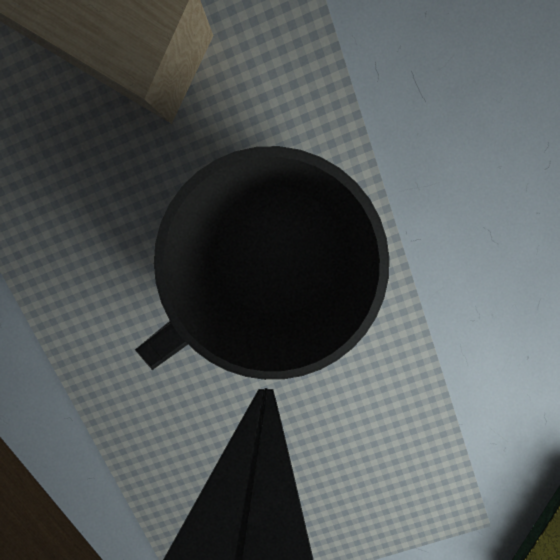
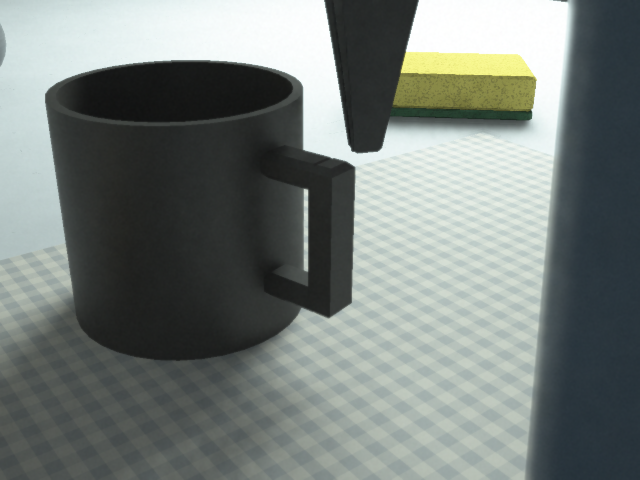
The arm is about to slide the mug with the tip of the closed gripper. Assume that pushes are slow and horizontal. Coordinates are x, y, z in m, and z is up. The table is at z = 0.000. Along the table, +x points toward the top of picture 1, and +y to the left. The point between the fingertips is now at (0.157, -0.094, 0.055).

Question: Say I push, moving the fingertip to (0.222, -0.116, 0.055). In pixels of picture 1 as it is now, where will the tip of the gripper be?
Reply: (312, 265)

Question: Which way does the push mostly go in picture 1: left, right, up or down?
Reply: up

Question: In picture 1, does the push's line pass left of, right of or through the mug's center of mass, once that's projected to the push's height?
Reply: Right of it

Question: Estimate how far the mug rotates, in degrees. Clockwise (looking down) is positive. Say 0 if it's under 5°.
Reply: -33

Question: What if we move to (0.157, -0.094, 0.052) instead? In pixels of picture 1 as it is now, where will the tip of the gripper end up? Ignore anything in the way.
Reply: (266, 394)

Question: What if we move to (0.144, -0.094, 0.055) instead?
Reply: (266, 420)

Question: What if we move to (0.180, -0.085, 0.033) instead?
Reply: (250, 335)

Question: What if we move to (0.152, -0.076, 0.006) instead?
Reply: (243, 362)

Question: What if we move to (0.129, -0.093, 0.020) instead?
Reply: (267, 407)

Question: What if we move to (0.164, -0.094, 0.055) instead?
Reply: (264, 383)

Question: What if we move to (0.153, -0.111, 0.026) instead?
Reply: (297, 376)
